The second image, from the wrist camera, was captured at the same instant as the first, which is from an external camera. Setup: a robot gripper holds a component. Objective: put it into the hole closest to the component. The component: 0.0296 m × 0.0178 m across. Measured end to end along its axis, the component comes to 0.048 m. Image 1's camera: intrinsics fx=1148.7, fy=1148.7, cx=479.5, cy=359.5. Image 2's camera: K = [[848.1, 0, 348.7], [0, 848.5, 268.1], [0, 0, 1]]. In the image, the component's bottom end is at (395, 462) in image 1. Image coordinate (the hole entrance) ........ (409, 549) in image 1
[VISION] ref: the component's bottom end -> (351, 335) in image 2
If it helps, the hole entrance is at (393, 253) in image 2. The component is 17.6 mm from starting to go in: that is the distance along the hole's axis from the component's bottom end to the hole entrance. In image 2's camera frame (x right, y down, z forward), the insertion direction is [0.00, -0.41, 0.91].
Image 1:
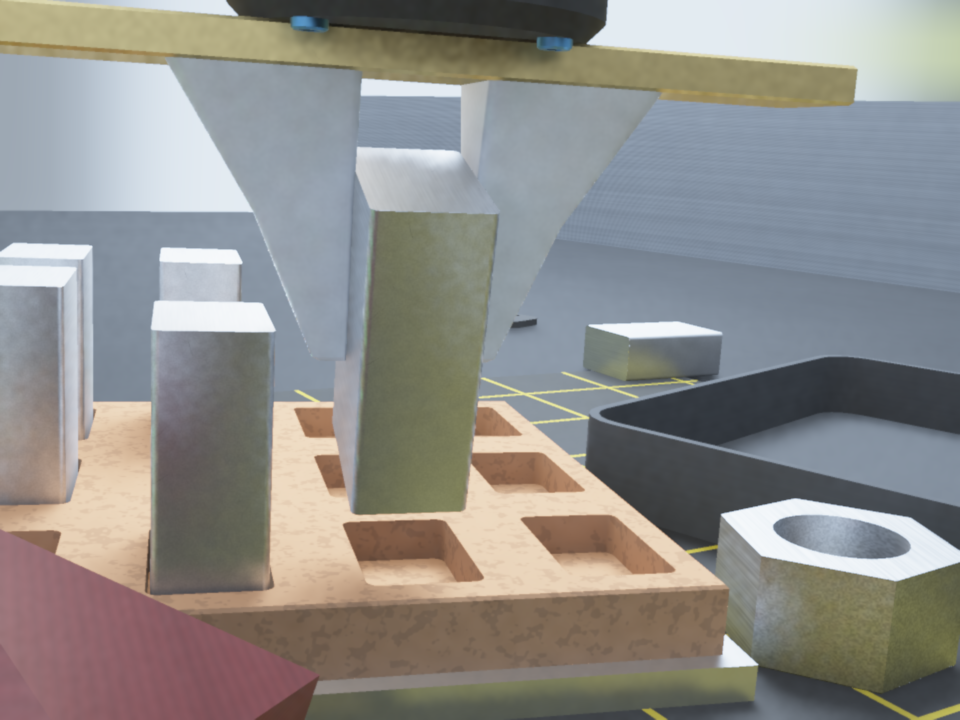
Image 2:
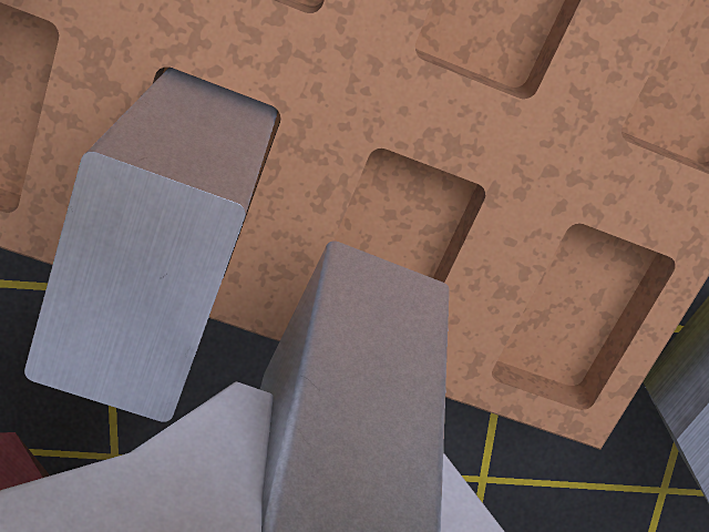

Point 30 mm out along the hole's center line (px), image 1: (417, 378)
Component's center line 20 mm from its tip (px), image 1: (404, 351)
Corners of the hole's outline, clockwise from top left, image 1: (340, 521), (444, 518), (487, 581), (367, 586)
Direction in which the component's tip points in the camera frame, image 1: [-0.10, 0.90, 0.43]
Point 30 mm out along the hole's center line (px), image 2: (404, 347)
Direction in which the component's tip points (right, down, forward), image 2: [0.11, -0.62, 0.78]
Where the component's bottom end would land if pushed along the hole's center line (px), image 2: (350, 282)
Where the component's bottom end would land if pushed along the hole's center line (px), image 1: (391, 565)

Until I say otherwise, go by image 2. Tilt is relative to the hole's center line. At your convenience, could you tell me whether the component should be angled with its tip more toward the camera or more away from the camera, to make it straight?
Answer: Away

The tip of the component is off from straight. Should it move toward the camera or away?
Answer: away

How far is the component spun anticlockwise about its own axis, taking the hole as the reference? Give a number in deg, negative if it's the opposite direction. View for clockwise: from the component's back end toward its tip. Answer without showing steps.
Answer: -1

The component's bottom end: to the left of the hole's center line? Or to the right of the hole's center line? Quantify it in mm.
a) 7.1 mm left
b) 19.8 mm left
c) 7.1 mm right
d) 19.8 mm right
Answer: a

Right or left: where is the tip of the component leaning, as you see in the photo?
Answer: right

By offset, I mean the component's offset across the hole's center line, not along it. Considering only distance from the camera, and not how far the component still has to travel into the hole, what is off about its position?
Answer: It is too far from the camera

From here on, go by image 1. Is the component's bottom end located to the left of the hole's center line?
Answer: Yes

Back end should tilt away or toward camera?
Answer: away

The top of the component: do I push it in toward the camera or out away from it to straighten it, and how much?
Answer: Out away from the camera, 15 degrees
